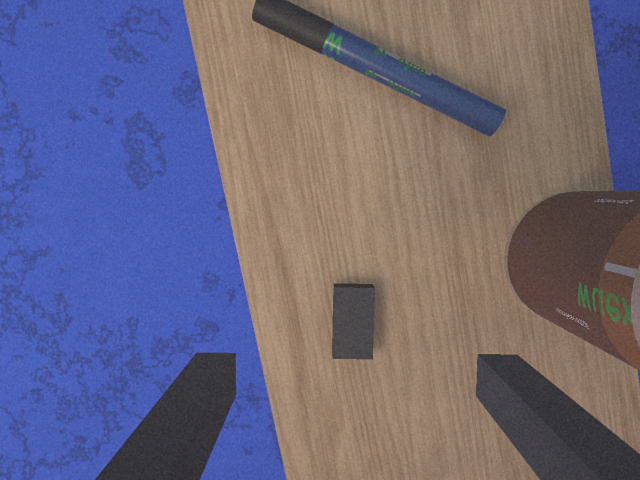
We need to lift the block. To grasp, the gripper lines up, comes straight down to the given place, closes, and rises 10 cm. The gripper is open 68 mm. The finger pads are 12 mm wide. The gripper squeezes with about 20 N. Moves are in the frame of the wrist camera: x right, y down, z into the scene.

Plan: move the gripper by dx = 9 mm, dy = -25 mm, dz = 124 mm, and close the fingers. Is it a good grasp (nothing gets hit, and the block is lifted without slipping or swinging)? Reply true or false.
false
